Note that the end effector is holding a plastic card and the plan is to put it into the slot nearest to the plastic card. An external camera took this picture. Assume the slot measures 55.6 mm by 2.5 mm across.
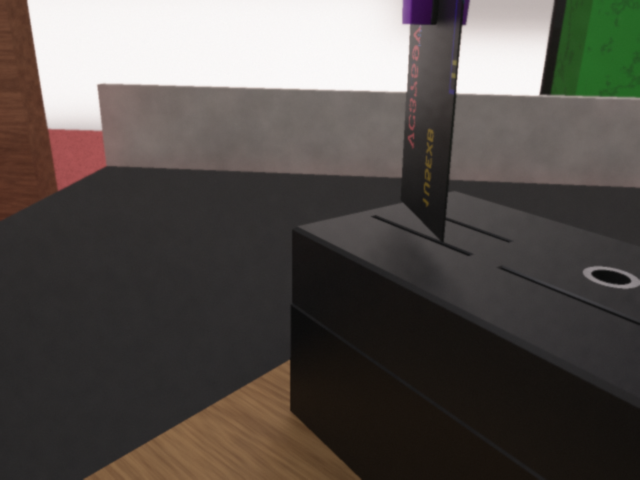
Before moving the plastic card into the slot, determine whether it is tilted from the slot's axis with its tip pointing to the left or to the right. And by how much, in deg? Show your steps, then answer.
Tip at (419, 219)
50 mm back along its center line: (428, 95)
If it were straight, that would be at (431, 95)
The difference has a component of 3.3 px to the left
At about 2.65 px/mm, that's 3.3 / 2.65 = 1.2 mm
Its back end leans asin(1.2 / 50) = 1° that way, so its tip points to the right
=> 1 degree right

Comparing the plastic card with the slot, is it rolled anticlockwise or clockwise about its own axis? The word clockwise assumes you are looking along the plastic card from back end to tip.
clockwise
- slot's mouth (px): (417, 233)
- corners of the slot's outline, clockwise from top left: (371, 216), (375, 215), (472, 254), (468, 255)
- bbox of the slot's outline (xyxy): [371, 215, 472, 255]
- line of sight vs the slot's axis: 70 degrees
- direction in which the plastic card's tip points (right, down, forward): [0.01, 0.93, 0.36]
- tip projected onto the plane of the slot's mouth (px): (418, 235)
